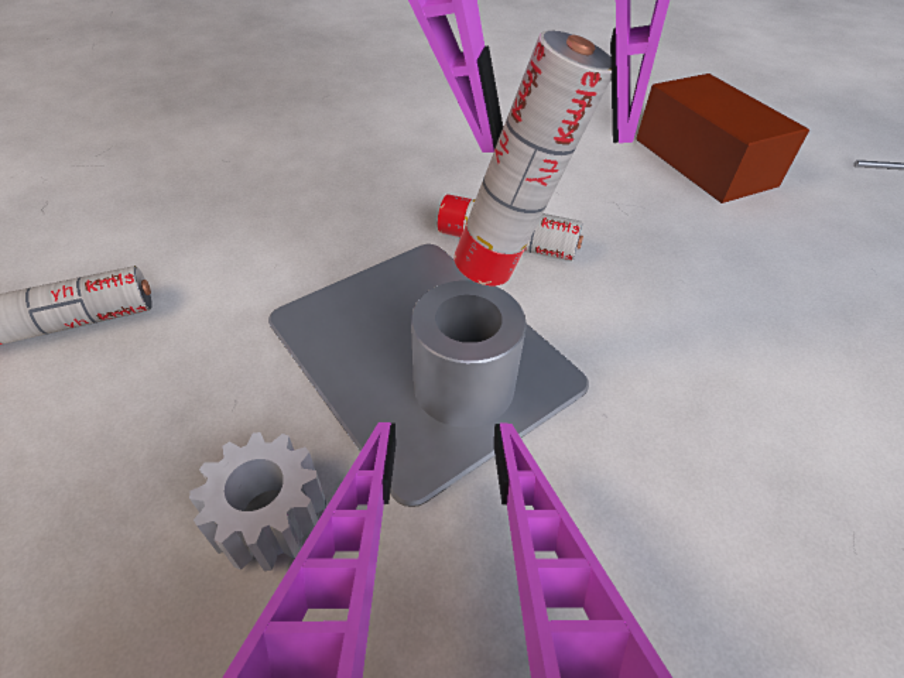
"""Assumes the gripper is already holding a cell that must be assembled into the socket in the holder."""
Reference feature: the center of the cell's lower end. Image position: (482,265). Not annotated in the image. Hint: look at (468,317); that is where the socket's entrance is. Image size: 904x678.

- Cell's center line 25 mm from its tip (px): (522,174)
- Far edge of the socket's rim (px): (470,294)
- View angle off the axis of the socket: 44°
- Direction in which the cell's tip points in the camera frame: [-0.29, 0.64, 0.71]
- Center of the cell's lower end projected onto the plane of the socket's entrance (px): (479,303)
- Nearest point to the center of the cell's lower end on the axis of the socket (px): (471,279)
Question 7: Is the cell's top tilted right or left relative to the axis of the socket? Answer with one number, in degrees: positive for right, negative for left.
15
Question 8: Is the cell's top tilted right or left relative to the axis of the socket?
Right
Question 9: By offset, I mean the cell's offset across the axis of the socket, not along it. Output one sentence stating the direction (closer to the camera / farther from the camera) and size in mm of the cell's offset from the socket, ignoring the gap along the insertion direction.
The cell is 5 mm farther from the camera.
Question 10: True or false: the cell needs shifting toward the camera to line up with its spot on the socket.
True
